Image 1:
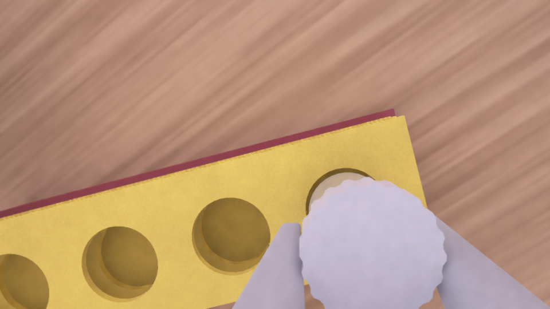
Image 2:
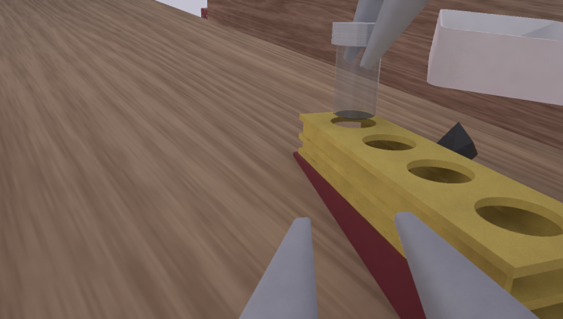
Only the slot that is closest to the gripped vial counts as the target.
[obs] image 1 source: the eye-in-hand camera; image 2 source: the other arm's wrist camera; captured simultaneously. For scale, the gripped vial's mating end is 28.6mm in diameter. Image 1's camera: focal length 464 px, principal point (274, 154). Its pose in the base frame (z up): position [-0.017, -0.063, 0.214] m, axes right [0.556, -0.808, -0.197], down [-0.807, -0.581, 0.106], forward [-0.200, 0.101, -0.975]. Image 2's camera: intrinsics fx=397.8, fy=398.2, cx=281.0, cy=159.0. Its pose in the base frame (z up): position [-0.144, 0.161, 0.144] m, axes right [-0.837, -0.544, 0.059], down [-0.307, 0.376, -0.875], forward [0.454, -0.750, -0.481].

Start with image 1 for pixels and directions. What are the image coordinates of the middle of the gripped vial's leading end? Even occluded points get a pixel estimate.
(347, 210)
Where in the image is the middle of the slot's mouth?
(345, 207)
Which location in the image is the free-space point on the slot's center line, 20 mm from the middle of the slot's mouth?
(351, 218)
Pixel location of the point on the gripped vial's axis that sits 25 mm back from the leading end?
(355, 225)
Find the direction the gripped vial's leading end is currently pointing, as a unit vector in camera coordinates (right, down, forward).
[0.05, -0.07, 1.00]
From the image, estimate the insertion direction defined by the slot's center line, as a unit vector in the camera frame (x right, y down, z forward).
[0.05, -0.07, 1.00]
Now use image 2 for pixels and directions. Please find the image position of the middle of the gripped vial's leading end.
(353, 114)
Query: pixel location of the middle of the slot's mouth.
(353, 121)
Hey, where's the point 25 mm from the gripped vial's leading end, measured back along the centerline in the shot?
(356, 77)
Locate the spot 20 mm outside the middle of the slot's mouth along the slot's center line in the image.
(355, 92)
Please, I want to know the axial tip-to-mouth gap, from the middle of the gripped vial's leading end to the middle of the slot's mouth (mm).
5
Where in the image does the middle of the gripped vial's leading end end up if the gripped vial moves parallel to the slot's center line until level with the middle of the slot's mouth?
(353, 121)
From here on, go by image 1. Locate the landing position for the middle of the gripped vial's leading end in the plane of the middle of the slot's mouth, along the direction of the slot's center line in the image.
(345, 207)
